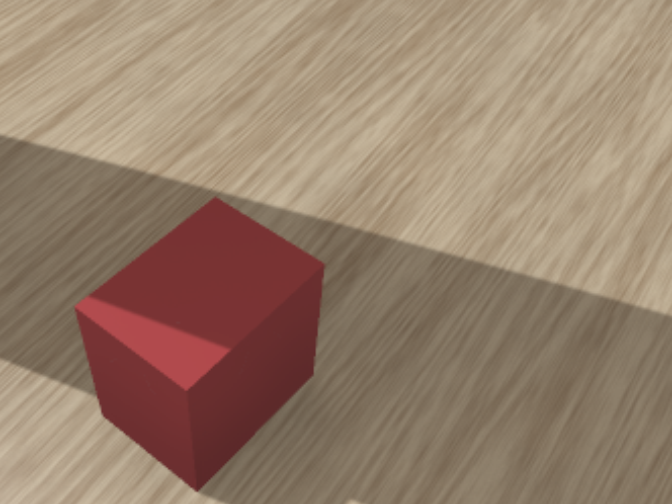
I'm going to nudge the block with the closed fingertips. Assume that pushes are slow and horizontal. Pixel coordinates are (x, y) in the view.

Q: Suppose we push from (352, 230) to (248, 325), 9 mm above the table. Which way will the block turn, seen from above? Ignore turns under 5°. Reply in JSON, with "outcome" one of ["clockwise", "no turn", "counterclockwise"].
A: {"outcome": "no turn"}
